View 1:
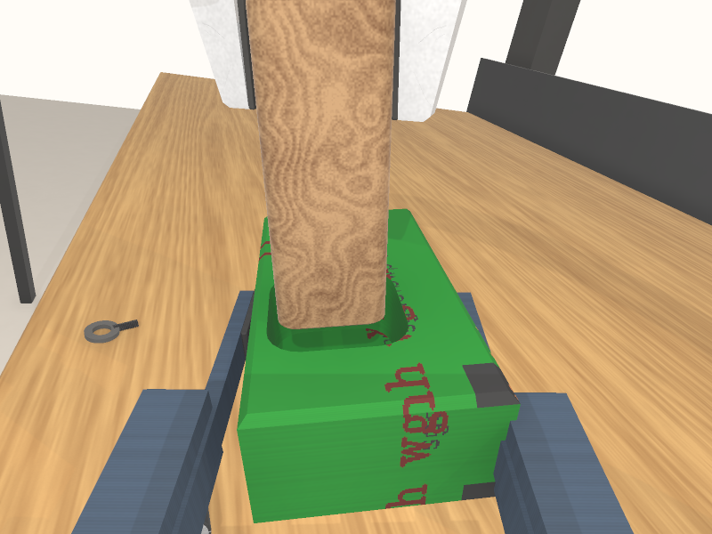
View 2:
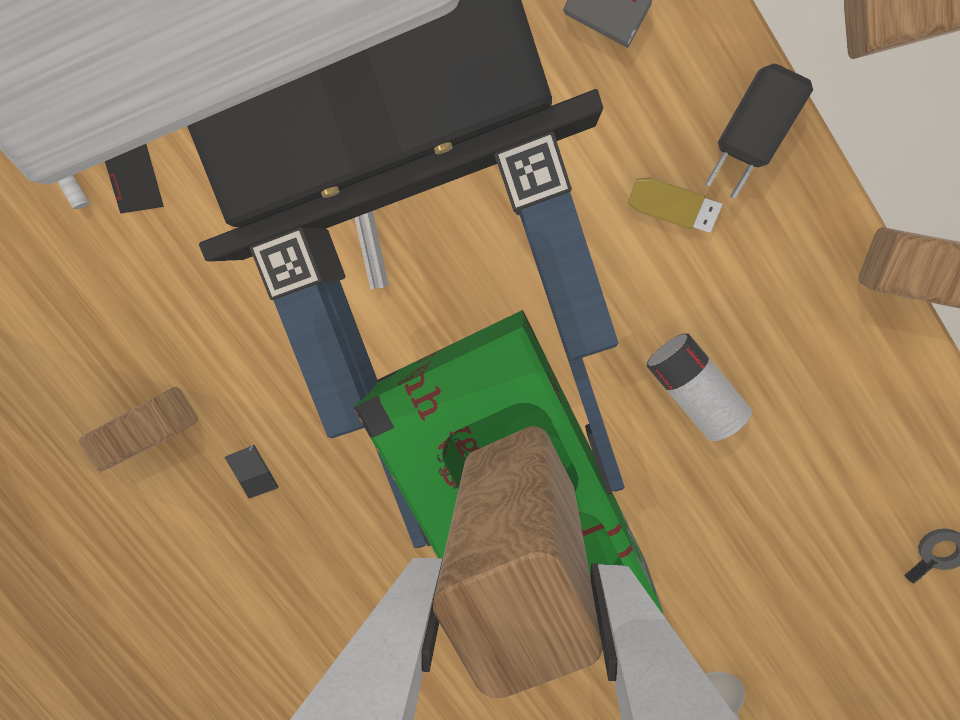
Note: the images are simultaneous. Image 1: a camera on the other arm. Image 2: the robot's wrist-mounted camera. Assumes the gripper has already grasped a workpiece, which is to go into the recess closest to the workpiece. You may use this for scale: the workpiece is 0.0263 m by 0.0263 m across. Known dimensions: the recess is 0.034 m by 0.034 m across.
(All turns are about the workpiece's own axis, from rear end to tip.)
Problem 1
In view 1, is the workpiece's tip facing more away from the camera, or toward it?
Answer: away

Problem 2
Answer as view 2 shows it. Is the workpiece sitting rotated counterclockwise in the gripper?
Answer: yes

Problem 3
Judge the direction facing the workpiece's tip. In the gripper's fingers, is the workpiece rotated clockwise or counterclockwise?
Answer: clockwise
